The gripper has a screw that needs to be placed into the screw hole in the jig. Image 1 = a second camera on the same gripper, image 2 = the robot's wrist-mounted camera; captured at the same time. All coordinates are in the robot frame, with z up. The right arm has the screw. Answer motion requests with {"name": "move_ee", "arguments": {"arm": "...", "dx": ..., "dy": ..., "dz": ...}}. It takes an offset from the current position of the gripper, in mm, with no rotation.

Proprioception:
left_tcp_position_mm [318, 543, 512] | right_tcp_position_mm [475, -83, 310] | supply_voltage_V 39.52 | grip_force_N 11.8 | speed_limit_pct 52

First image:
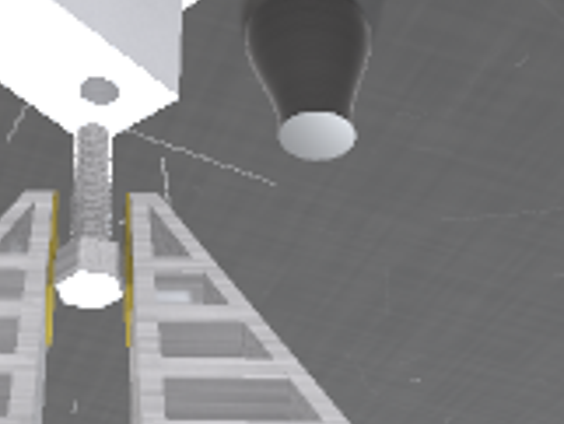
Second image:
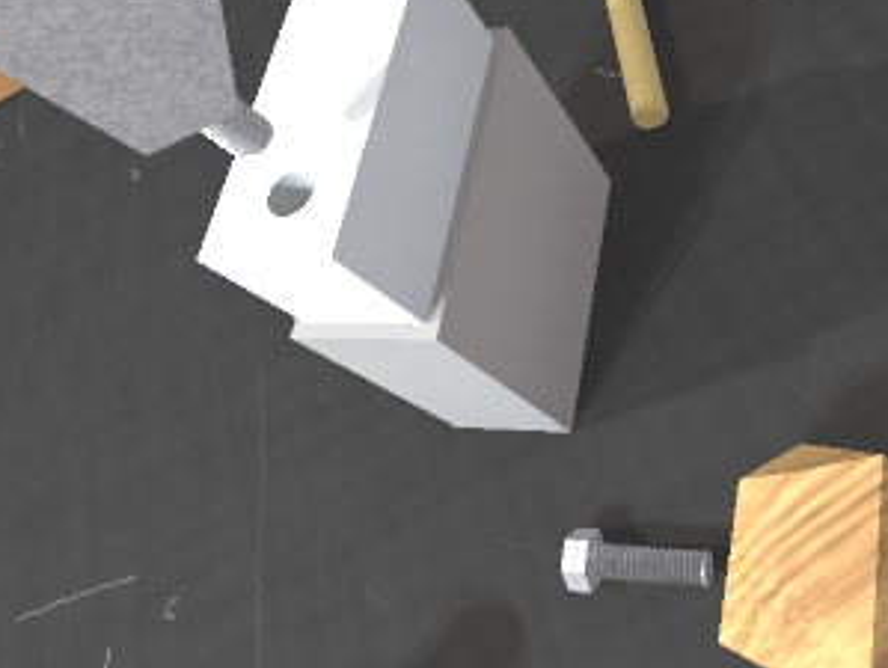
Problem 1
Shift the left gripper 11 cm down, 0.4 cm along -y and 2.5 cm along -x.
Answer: {"name": "move_ee", "arguments": {"arm": "left", "dx": -25, "dy": -4, "dz": -110}}
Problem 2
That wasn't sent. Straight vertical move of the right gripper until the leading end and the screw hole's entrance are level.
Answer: {"name": "move_ee", "arguments": {"arm": "right", "dx": 0, "dy": 0, "dz": -11}}
